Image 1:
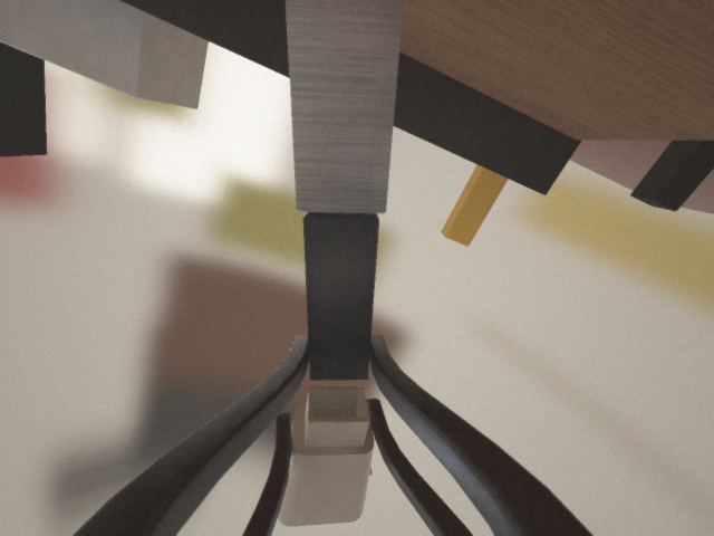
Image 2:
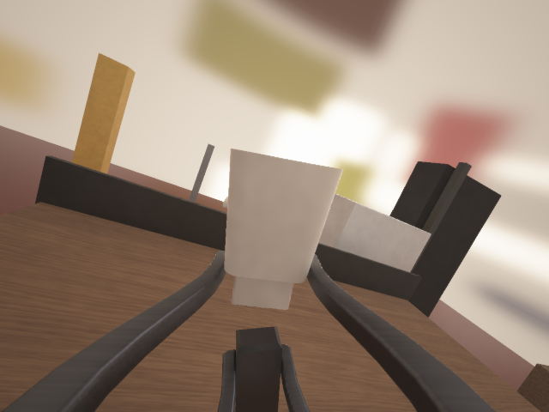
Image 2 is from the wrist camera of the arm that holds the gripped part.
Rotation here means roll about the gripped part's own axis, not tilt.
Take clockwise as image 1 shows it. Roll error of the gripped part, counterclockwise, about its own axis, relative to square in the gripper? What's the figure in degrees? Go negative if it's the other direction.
-4
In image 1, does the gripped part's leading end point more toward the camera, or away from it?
Toward
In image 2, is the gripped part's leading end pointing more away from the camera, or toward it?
Away
